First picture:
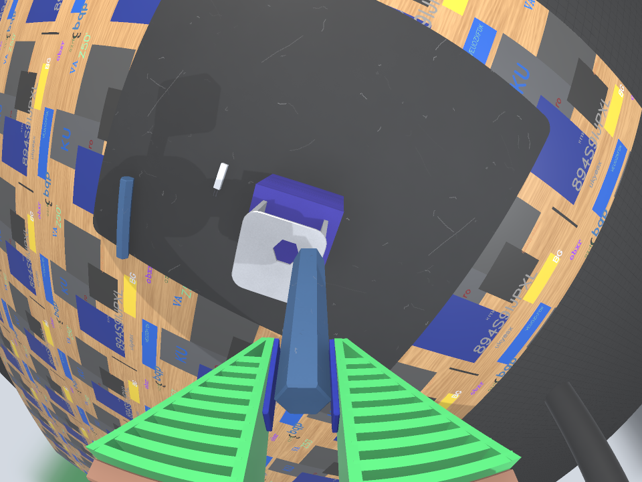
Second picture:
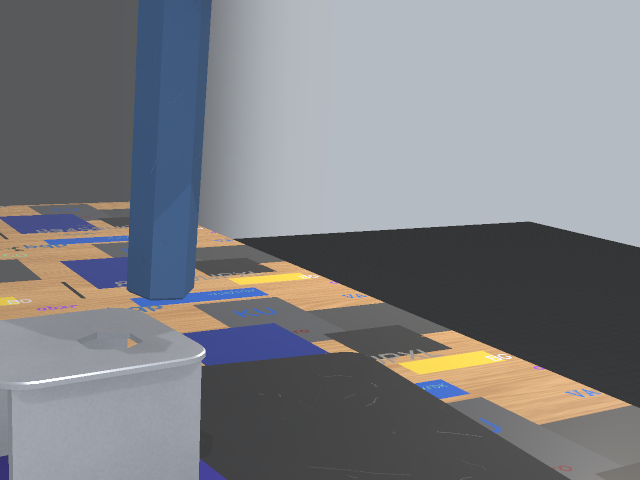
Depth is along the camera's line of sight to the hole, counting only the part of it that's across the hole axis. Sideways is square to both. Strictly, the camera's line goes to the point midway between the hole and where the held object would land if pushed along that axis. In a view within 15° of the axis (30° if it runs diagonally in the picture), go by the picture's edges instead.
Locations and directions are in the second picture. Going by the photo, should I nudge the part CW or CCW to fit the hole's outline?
Nudge it 17° CW.

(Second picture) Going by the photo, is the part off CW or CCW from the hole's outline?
It's off 17° CCW.

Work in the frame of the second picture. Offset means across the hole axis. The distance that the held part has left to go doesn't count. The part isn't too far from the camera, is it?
No, it isn't.

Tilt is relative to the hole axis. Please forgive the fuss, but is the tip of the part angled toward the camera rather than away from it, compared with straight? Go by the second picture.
No

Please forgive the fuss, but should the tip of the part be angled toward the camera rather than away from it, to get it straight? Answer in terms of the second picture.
Yes

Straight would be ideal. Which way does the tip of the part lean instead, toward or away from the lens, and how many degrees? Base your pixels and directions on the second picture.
Away from the lens, 5°

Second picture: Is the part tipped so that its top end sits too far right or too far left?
right

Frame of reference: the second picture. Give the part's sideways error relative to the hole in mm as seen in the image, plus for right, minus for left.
+12 mm

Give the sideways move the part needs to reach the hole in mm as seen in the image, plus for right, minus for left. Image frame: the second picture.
-12 mm

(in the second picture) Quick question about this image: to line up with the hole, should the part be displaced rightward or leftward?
It should be displaced leftward.
